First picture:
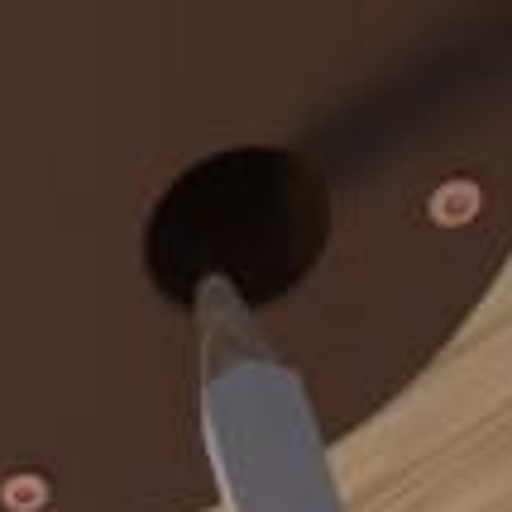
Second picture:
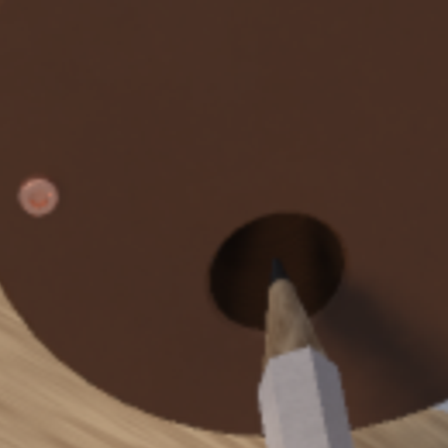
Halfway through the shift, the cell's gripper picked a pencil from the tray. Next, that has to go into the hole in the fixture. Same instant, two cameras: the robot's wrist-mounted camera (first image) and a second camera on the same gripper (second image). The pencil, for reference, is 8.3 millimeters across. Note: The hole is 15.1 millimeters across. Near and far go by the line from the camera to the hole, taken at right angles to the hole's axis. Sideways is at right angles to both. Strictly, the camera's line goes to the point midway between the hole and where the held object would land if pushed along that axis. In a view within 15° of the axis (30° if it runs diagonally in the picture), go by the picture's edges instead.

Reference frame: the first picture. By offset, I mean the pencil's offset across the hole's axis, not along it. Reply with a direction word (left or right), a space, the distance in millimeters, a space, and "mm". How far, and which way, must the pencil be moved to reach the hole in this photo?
right 3 mm

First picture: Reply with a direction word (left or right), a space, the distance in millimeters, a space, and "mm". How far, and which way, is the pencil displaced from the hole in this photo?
left 3 mm

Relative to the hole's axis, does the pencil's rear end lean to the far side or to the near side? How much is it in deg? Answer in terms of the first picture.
0.1° to the near side

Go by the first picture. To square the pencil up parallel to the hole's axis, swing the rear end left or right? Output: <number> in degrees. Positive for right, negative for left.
0.0
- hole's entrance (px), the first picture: (240, 237)
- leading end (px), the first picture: (203, 253)
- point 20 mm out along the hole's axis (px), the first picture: (289, 386)
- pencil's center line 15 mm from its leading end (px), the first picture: (237, 364)
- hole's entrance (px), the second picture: (277, 277)
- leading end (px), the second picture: (276, 261)
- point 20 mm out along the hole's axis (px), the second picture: (297, 393)
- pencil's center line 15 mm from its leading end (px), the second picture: (291, 349)
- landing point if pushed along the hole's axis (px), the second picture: (274, 251)
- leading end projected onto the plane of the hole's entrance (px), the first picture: (199, 239)
